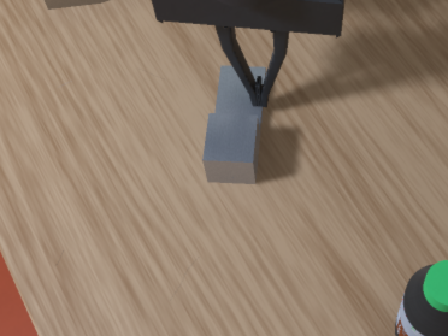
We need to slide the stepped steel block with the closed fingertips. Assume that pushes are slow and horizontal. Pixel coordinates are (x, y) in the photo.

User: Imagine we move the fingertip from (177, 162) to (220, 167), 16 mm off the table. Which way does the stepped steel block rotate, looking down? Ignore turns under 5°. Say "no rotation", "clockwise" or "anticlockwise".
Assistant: anticlockwise
